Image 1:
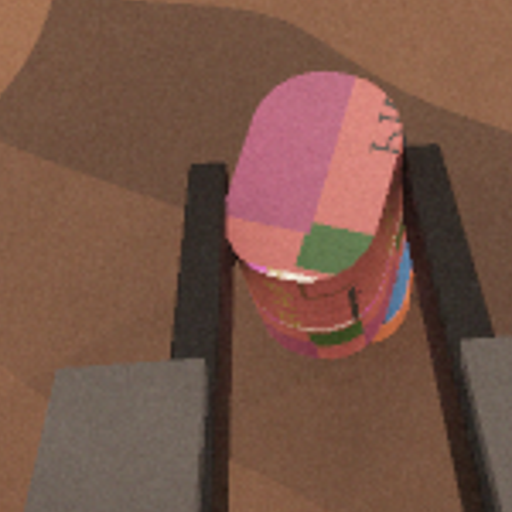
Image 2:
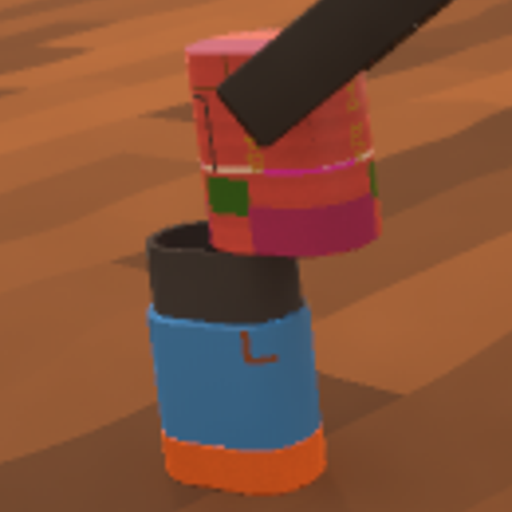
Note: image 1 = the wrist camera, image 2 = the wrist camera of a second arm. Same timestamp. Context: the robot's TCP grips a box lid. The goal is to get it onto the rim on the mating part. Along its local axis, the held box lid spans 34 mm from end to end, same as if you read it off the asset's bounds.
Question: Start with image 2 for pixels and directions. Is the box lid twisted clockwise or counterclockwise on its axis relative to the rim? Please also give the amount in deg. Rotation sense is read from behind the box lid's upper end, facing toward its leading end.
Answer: 3 deg clockwise
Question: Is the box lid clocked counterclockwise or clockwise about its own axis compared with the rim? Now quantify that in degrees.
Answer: 3 deg clockwise
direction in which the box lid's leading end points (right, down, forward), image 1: [0.16, 0.36, 0.92]
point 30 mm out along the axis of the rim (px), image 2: (200, 69)
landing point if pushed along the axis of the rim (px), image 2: (296, 241)
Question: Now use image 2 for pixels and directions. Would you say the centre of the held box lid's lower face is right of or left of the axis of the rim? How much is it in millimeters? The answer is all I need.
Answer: 13.3 mm right
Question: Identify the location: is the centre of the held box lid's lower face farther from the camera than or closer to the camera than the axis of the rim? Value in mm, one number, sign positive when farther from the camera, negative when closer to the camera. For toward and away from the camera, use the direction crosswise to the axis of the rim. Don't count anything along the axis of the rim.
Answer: -7.5
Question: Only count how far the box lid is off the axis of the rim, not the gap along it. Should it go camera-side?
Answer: No.
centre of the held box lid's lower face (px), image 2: (296, 238)
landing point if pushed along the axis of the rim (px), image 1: (333, 268)
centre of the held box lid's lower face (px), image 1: (333, 267)
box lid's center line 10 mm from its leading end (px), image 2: (289, 181)
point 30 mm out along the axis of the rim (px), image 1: (332, 94)
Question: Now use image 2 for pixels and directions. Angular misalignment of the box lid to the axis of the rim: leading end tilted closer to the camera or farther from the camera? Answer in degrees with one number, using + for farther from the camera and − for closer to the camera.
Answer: -1
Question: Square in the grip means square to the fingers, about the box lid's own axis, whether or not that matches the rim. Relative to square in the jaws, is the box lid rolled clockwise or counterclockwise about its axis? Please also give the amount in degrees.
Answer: 20 deg clockwise
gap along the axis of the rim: 0.6 mm
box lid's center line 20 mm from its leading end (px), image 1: (322, 217)
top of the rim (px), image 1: (347, 181)
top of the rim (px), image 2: (219, 237)
